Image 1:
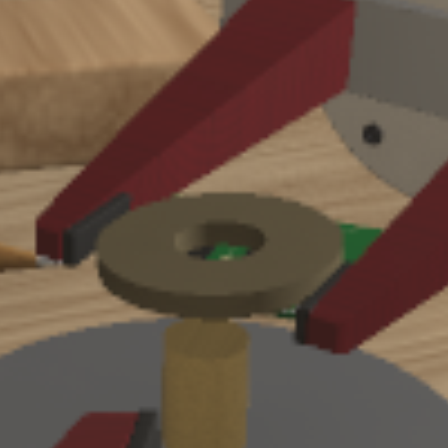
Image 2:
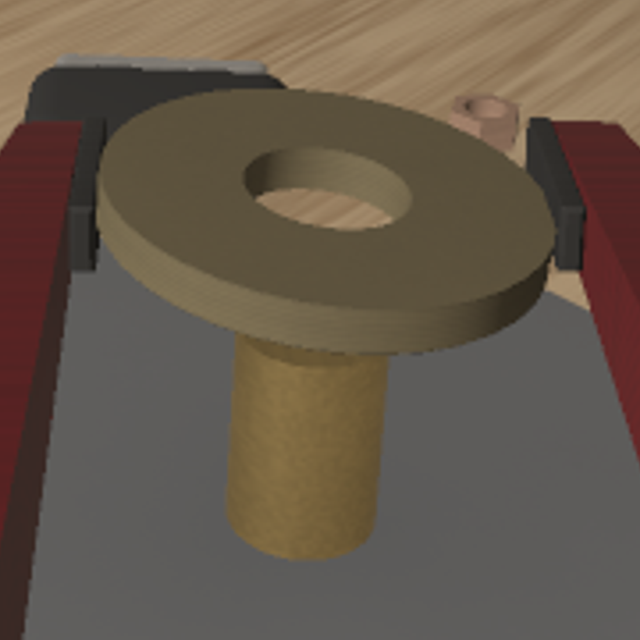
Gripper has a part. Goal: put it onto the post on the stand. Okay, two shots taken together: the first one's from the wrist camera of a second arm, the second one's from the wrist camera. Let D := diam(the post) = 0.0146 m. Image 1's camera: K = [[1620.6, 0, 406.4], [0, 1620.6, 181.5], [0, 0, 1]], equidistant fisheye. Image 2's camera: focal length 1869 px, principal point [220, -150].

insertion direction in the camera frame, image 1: [-0.08, 0.91, 0.40]

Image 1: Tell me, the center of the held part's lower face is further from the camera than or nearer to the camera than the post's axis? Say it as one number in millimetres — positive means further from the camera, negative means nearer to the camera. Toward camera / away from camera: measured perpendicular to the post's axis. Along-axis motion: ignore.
3

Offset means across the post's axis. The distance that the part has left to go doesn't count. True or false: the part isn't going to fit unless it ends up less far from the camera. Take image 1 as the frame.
True
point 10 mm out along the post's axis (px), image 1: [207, 284]

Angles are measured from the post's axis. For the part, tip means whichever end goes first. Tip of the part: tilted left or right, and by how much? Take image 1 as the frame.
Right by 3°

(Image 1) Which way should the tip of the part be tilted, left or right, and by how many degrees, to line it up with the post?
Left, 3 degrees
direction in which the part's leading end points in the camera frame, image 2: [-0.11, 0.95, 0.29]
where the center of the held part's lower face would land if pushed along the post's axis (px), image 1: [218, 327]

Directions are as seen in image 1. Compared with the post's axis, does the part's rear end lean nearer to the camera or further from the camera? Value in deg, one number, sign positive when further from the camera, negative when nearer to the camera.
2

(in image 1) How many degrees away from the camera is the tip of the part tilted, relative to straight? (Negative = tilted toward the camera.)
-2°
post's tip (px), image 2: [313, 325]
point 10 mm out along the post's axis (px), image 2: [320, 229]
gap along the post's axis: 12 mm
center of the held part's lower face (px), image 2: [321, 229]
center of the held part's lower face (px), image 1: [220, 264]
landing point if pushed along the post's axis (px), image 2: [312, 347]
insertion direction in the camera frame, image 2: [-0.05, 0.96, 0.29]
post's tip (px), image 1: [206, 337]
